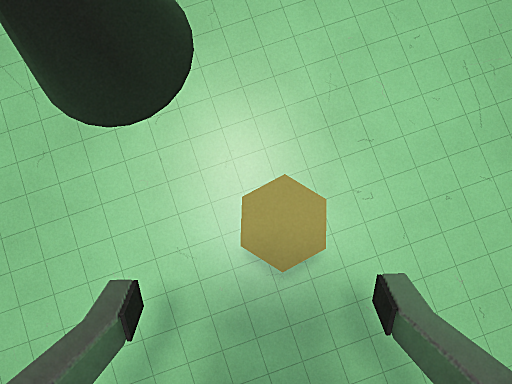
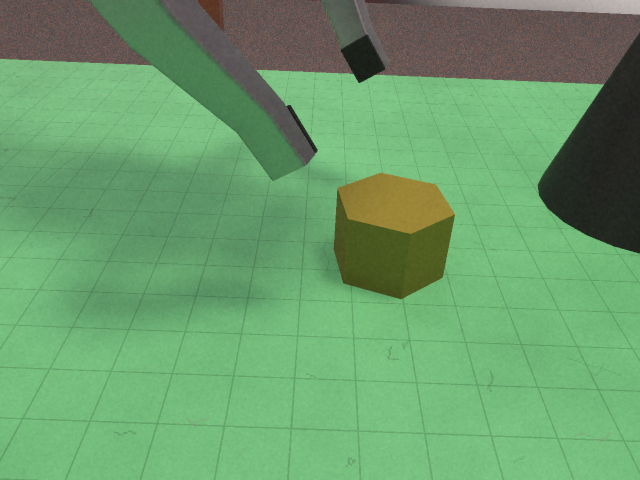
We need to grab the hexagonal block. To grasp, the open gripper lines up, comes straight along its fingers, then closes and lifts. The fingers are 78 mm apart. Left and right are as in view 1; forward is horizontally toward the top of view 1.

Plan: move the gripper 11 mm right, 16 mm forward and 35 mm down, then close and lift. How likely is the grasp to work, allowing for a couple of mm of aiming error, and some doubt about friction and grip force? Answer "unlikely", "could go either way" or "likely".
likely

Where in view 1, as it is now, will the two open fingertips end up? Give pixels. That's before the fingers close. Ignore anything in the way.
(193, 240) and (370, 236)

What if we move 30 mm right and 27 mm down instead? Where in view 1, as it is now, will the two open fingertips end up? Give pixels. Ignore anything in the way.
(234, 281) and (423, 276)

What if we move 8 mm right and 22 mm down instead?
(180, 282) and (376, 278)
